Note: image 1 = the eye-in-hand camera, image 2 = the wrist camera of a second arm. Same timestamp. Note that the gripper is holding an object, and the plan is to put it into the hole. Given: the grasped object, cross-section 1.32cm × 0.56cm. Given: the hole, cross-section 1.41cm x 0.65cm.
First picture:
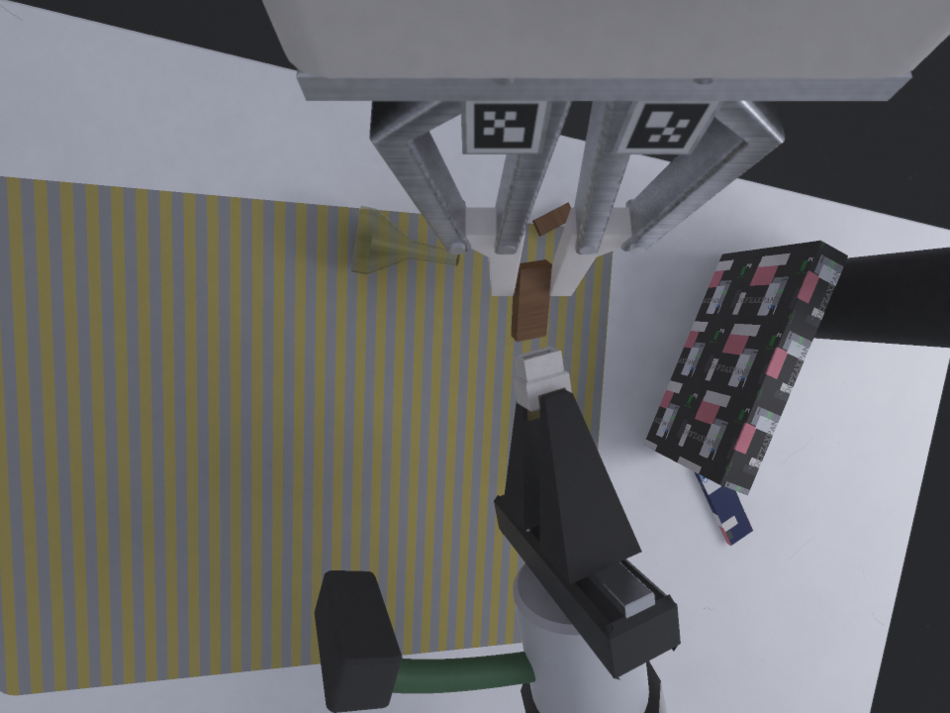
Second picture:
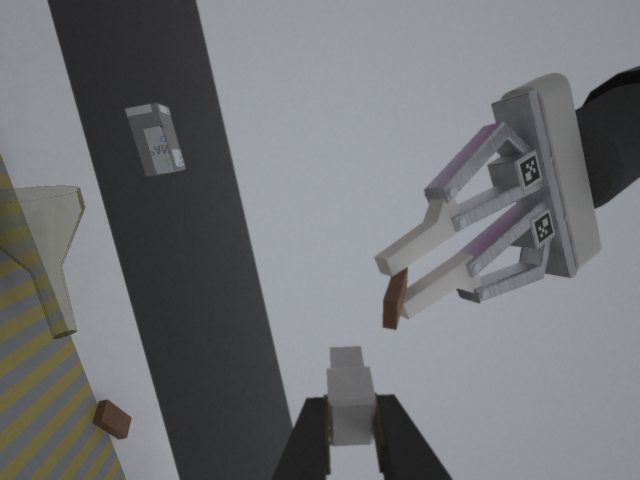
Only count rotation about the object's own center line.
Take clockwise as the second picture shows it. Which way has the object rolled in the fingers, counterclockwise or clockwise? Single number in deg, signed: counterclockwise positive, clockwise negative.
-21
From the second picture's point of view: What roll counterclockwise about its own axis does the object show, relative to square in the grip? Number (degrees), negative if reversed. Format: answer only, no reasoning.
-21
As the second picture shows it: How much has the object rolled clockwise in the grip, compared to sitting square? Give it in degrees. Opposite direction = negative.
21
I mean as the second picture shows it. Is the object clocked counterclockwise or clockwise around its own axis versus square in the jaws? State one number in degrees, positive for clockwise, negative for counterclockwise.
21
